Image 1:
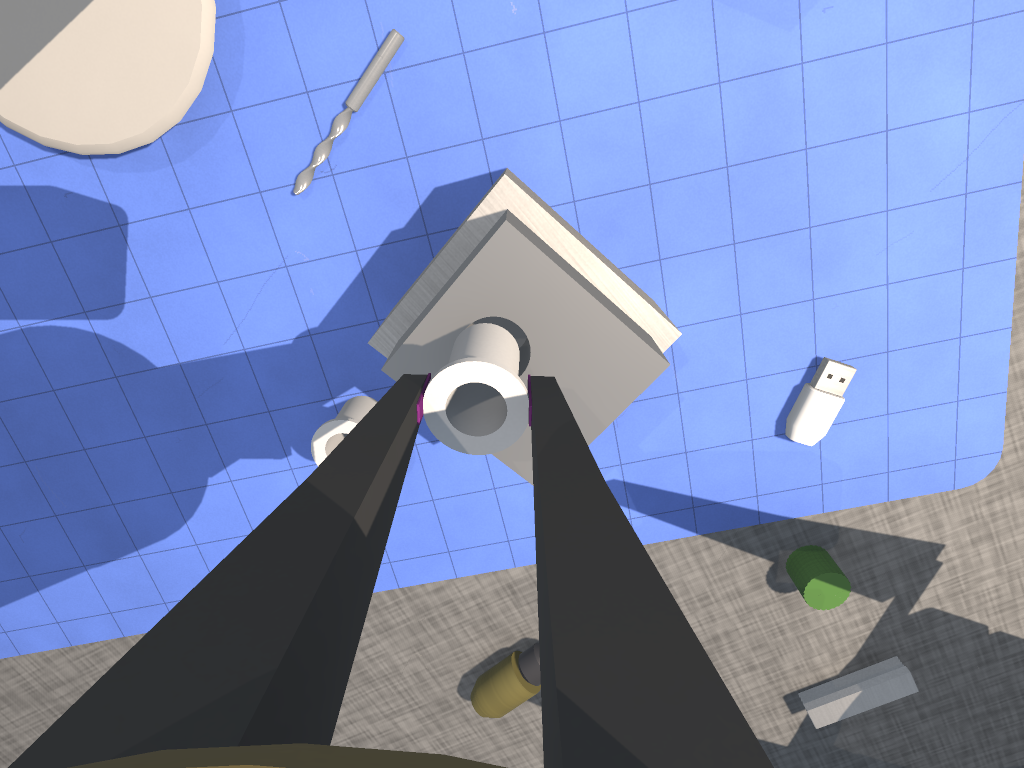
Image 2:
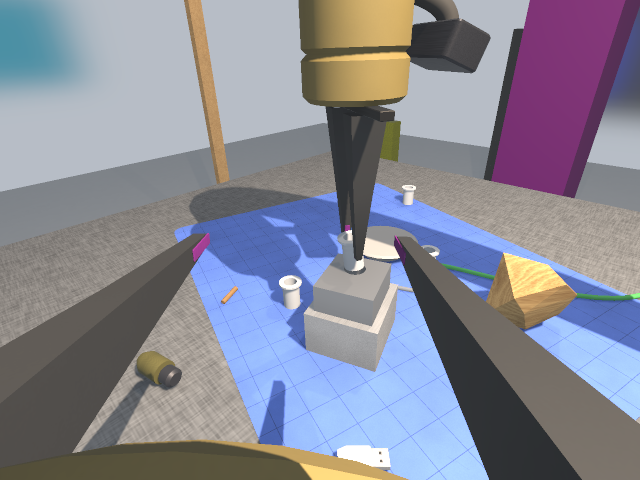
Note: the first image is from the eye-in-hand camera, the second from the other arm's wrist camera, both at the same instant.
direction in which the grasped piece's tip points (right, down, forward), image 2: [0.13, 0.87, 0.47]

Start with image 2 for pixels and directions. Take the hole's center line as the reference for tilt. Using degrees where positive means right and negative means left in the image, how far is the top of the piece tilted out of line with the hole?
-6°

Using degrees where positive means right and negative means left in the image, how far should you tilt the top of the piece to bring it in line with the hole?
6°

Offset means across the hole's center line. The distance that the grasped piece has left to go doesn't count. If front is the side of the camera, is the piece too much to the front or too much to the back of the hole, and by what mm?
Too much to the back, 2 mm.

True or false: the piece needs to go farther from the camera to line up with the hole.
False

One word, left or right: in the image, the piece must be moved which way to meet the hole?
right

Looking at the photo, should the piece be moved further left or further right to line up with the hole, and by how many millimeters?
Further right, 1 mm
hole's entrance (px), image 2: (354, 268)
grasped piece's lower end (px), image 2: (354, 265)
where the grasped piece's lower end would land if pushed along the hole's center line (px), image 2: (354, 267)
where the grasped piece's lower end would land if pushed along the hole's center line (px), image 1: (486, 352)
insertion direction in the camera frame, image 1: [0.01, -0.36, 0.93]
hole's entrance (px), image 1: (493, 352)
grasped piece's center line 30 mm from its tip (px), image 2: (351, 236)
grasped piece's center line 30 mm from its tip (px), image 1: (476, 409)
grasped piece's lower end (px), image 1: (486, 354)
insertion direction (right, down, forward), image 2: [0.03, 0.88, 0.48]

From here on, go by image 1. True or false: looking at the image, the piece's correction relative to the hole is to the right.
True

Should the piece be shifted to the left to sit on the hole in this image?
No
